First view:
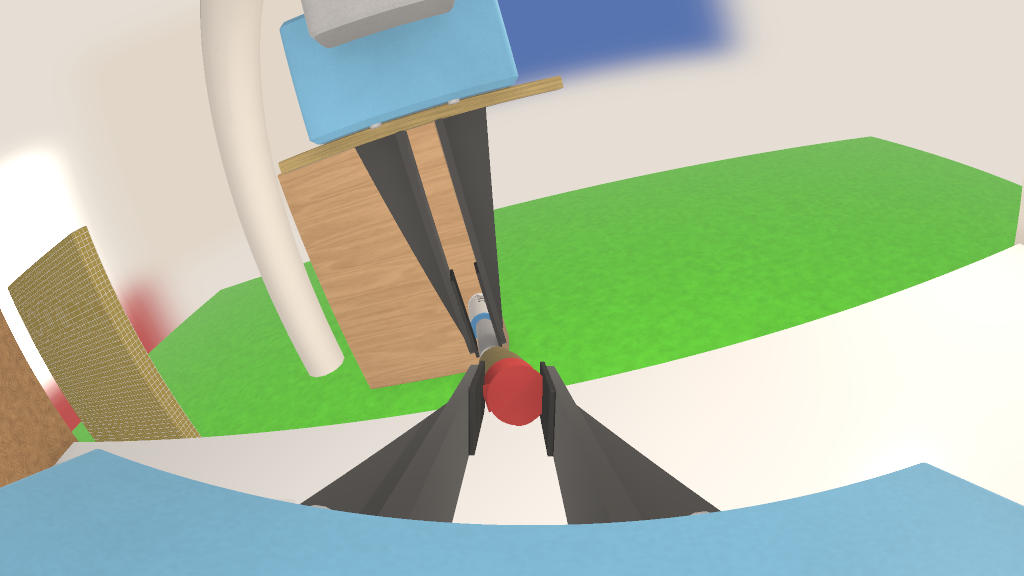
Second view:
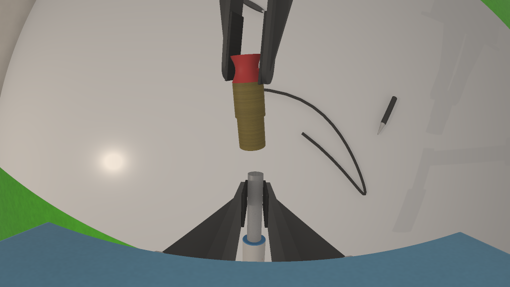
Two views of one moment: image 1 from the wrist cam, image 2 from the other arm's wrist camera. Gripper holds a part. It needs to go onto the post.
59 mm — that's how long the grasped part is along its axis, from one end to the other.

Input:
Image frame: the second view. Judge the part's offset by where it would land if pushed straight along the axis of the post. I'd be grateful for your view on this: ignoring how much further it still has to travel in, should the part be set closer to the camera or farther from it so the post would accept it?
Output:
farther

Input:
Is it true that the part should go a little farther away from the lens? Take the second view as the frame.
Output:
Yes

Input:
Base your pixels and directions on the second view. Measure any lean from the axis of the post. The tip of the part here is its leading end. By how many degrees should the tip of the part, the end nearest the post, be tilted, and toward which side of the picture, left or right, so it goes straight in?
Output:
5° to the left

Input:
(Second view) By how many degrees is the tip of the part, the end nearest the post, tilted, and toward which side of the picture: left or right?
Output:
5° to the right

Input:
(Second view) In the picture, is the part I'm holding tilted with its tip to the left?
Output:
No

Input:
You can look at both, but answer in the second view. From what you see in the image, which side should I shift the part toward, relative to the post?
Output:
The right

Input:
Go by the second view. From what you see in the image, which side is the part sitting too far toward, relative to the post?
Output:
The left

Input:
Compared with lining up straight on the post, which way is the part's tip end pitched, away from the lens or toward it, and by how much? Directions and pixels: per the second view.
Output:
Away from the lens, 11°
